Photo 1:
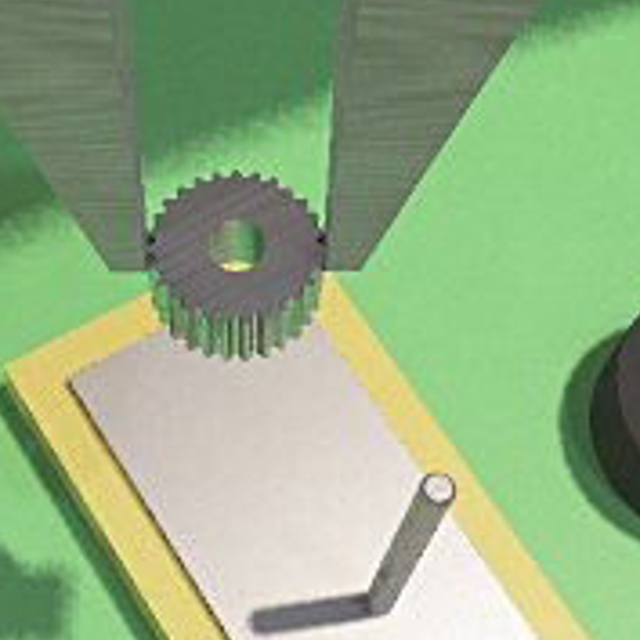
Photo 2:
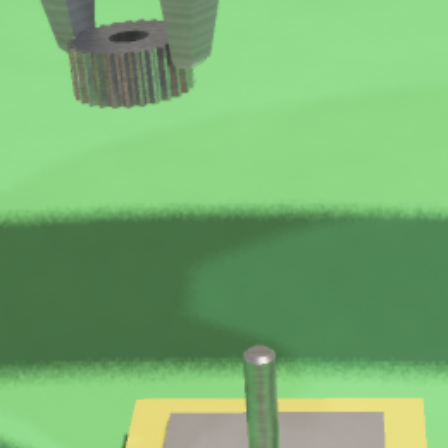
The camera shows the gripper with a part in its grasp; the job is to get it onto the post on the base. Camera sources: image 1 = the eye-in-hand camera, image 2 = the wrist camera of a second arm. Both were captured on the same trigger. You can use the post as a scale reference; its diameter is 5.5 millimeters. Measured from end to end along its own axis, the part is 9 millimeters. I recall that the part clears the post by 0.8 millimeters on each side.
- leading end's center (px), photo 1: [236, 286]
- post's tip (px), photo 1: [438, 487]
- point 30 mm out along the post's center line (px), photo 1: [484, 401]
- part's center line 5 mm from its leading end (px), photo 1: [236, 265]
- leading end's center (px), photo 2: [134, 88]
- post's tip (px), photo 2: [259, 351]
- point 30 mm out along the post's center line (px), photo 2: [250, 191]
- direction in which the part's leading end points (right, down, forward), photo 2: [0.09, 0.93, 0.36]
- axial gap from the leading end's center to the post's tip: 37.4 mm
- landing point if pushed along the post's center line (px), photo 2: [151, 276]
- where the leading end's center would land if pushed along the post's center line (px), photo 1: [219, 411]
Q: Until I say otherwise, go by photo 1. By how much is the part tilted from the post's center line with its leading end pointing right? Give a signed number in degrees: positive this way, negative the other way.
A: +4.6
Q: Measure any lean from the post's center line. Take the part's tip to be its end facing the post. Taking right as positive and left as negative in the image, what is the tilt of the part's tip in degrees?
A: 4.6°
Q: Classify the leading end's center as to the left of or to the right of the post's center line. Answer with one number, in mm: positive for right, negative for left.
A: -33.8
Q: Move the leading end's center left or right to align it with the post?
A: right
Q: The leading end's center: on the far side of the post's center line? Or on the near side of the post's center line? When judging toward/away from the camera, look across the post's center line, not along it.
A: far side
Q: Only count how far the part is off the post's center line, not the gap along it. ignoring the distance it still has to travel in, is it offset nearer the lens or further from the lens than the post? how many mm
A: further from the lens, 1.1 mm
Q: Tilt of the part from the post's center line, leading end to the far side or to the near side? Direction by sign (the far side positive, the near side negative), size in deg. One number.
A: -0.8
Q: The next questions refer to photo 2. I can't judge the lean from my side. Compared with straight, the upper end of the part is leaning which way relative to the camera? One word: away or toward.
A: away
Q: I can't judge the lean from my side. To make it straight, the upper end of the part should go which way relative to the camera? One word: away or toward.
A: toward
